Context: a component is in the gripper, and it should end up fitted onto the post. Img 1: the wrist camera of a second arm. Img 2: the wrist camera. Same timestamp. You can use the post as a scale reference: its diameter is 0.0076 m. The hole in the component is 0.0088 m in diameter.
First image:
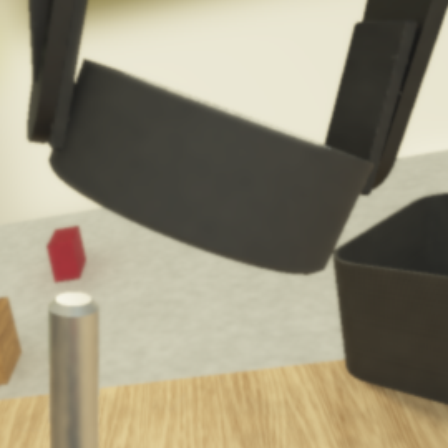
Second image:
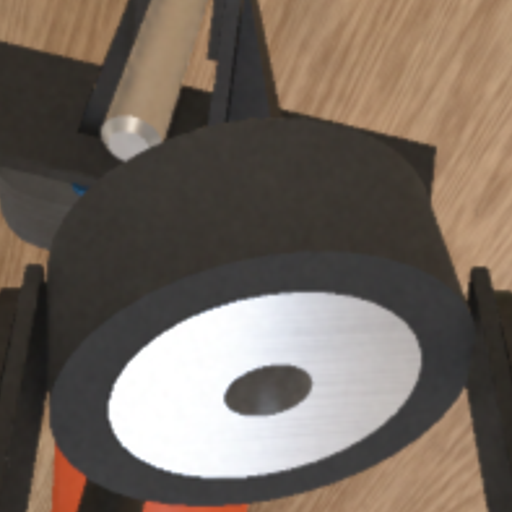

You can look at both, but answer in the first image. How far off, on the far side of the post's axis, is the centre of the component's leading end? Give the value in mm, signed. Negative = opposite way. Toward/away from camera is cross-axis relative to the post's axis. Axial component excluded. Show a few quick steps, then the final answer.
The first image: leading end at [182, 212], post at [73, 298]
The second image: leading end at [242, 248], post at [128, 146]
Let g be the gap along the axis, d the offset away from the first image's camera, and s the offset to the right in the first image
s ≈ 15.6 mm
In the first image it looks 12.5 mm out along the axis: 0.93 g + 0.36 d - 0.03 s = 12.5
In the second image it looks 5.9 mm out along the axis: 0.77 g - 0.64 d - 0.04 s = 5.9
Solving: g = 12.2 mm, d = 4.5 mm
So: +4.5

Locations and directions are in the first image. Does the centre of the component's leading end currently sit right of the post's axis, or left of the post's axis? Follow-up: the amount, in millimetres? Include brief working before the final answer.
Leading end at [182, 212], post at [73, 298]
Gap along the axis ≈ 12.2 mm
Pushed straight on, it lands at [179, 291]
Its miss has a component of 105.8 px right
Scale that way ≈ 6.77 px/mm
Offset = 105.8 / 6.77 = 15.6 mm
So: Right, 15.6 mm

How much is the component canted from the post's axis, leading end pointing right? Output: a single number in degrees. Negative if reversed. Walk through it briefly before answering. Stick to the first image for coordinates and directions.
Leading end at [182, 212]
10 mm back along its center line: [208, 148]
If it were straight, that would be at [185, 144]
The difference has a component of 23.9 px right
At about 7.12 px/mm, that's 23.9 / 7.12 = 3.4 mm
Its rear end leans asin(3.4 / 10) = 20° that way, so its leading end points left
So: -20

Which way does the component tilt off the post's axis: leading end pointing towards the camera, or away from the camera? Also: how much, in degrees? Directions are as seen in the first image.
Towards, 2°
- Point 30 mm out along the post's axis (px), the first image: [72, 90]
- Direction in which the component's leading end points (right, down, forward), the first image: [-0.33, 0.91, 0.24]
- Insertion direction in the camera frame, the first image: [0.01, 0.97, 0.26]
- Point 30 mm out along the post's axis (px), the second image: [46, 381]
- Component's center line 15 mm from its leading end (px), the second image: [266, 382]
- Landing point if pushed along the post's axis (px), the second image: [260, 161]
